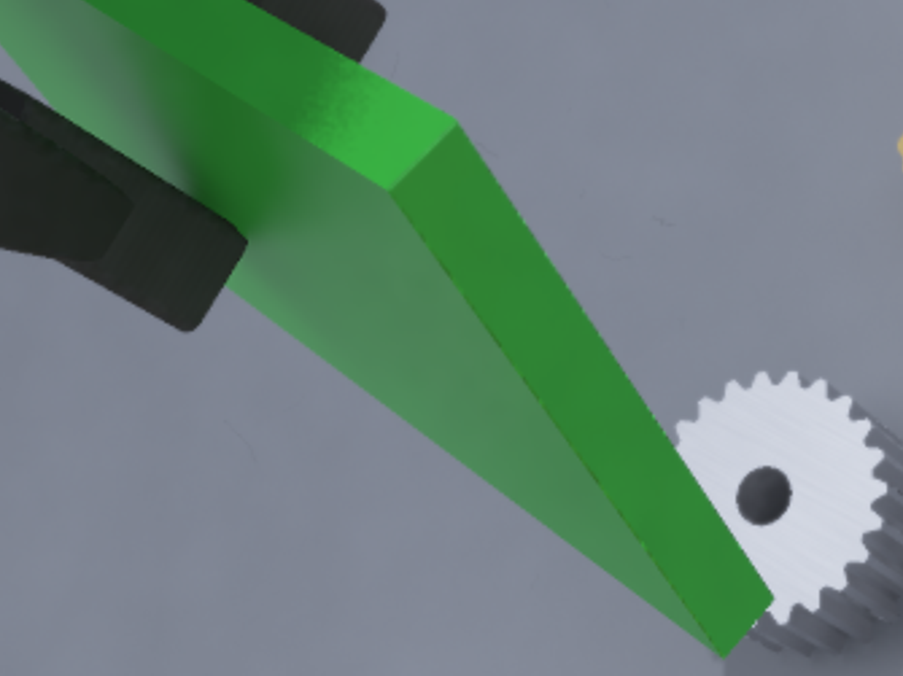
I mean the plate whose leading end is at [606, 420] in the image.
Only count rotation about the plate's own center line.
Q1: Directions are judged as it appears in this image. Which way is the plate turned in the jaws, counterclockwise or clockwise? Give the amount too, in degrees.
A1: 15 degrees clockwise
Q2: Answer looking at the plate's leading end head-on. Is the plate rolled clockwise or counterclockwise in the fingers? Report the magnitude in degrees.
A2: 15 degrees clockwise
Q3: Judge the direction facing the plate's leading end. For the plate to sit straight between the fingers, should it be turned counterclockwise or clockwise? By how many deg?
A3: 15 degrees counterclockwise
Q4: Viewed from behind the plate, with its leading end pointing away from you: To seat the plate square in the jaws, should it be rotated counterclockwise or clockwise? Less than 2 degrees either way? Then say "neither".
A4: clockwise
